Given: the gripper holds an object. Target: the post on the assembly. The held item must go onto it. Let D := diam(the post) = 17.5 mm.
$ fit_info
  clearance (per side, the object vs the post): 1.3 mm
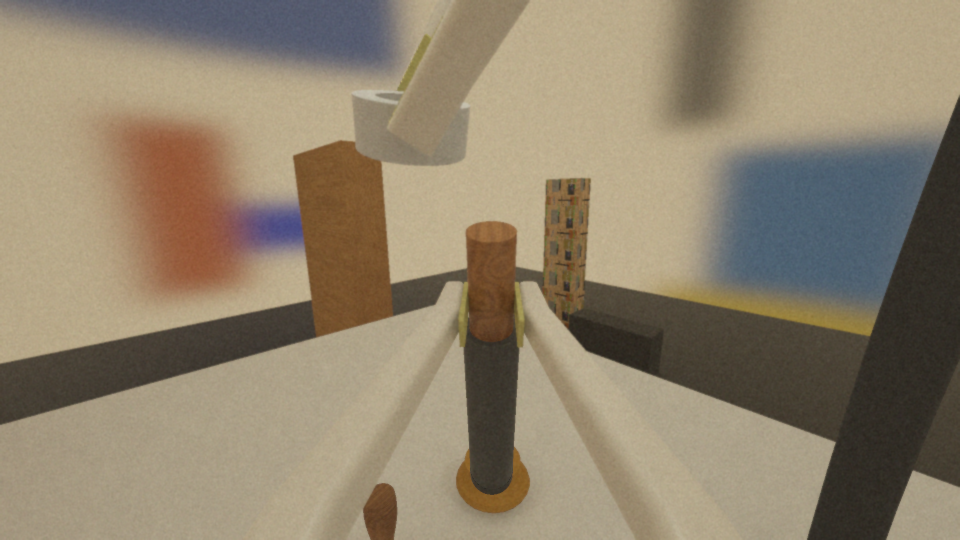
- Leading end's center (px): (412, 150)
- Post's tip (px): (491, 230)
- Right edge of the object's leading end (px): (465, 156)
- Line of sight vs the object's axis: 77°
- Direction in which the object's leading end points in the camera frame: [-0.11, 0.84, 0.53]
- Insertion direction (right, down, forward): [0.02, 0.86, 0.51]
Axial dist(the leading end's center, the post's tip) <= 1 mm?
No
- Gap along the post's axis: 26.7 mm
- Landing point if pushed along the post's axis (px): (422, 233)
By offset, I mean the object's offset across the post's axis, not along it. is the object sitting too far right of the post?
no
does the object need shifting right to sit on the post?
yes
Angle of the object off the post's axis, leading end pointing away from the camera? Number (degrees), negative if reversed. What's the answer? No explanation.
+2
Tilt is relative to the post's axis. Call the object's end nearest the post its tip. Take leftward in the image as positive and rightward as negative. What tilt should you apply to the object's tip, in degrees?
-7°
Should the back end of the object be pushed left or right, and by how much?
Left, 7°
